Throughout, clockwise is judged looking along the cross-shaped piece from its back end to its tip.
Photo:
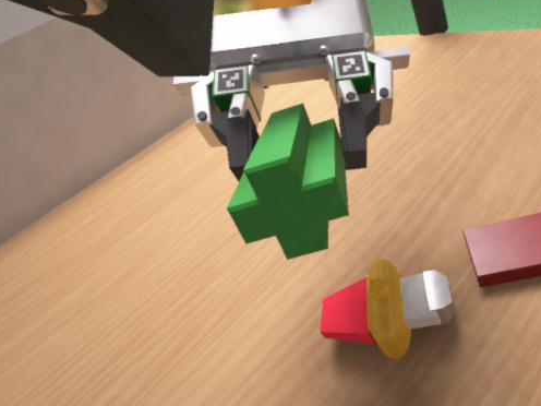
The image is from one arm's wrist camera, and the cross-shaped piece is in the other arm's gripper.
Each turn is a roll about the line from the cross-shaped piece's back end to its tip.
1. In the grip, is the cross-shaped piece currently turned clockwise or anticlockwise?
Clockwise
